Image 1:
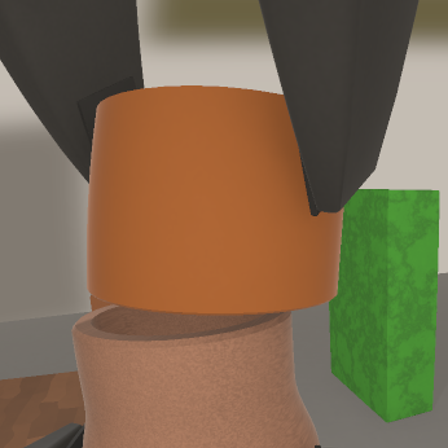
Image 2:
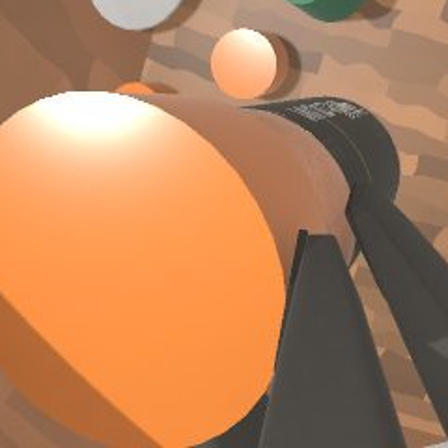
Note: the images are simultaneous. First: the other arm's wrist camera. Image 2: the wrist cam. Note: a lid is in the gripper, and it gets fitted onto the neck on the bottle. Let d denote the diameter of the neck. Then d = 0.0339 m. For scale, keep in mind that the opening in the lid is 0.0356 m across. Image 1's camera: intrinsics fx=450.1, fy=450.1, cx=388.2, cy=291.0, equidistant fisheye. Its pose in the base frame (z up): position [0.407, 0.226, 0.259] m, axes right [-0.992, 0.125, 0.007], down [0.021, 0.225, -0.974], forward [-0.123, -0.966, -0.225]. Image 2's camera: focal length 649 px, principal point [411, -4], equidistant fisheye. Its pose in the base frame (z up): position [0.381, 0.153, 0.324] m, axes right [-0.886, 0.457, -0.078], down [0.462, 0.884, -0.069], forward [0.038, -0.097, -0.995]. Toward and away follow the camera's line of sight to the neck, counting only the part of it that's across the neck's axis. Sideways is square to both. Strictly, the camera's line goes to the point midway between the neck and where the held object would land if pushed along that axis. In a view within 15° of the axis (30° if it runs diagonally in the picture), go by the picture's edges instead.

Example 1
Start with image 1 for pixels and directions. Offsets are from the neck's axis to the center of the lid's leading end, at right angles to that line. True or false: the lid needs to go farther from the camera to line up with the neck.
False
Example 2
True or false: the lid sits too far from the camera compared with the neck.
True
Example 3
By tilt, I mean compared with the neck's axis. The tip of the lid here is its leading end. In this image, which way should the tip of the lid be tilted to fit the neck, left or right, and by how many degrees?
Right, 5 degrees
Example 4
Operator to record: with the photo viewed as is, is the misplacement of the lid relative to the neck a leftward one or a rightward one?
Rightward
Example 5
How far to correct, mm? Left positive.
5.2 mm
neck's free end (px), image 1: [180, 311]
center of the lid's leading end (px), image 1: [212, 285]
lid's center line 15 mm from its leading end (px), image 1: [217, 186]
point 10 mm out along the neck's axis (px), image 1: [176, 244]
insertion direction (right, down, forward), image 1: [0.00, 0.98, 0.17]
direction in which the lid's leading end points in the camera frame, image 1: [-0.09, 0.98, 0.16]
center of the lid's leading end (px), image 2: [187, 235]
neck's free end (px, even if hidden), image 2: [179, 258]
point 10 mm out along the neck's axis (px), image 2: [146, 277]
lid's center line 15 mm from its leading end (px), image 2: [141, 260]
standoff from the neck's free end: 3.3 mm
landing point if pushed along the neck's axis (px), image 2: [196, 230]
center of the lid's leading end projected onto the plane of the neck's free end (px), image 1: [213, 307]
